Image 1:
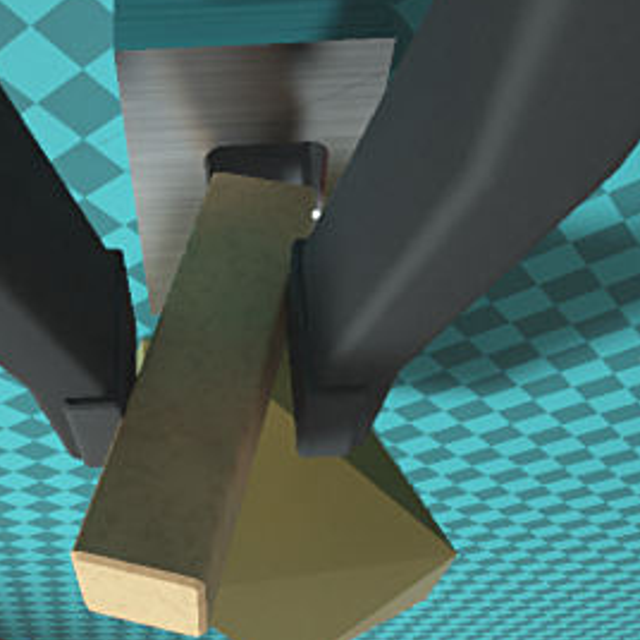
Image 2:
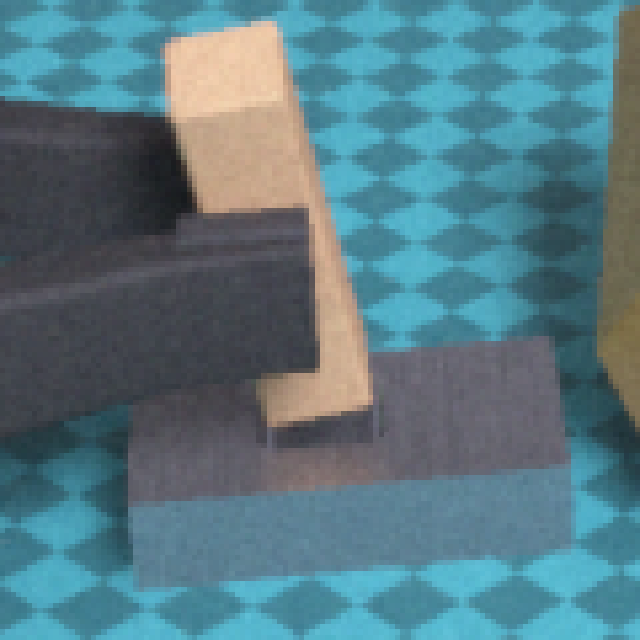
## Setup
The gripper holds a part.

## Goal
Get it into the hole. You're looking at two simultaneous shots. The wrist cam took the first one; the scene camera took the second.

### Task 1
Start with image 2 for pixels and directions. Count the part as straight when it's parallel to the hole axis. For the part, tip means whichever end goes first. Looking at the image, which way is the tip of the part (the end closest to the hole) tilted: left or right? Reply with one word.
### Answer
right
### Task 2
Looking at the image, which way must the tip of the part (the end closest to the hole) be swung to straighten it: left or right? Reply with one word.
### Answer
left
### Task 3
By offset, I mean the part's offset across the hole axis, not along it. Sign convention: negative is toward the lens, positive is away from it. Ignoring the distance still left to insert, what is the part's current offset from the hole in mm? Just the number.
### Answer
-0.7
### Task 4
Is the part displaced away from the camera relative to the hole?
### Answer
No
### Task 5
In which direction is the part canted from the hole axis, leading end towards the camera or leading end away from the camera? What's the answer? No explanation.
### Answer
away
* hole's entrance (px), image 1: (265, 186)
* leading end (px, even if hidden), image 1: (263, 216)
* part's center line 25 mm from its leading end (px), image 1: (225, 331)
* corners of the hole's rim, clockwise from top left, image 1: (208, 149), (326, 143), (316, 219), (210, 224)
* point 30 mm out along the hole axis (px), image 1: (277, 343)
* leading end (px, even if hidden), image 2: (316, 379)
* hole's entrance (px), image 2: (320, 411)
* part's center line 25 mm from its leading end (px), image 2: (284, 272)
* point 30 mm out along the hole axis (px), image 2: (308, 244)
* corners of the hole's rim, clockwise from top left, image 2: (259, 385), (377, 375), (383, 438), (261, 449)
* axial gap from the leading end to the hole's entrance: 6.3 mm
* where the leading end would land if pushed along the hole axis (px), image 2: (318, 414)
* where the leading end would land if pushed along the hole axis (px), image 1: (260, 185)
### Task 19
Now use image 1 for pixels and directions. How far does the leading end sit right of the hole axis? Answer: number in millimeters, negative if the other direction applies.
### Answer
-0.7
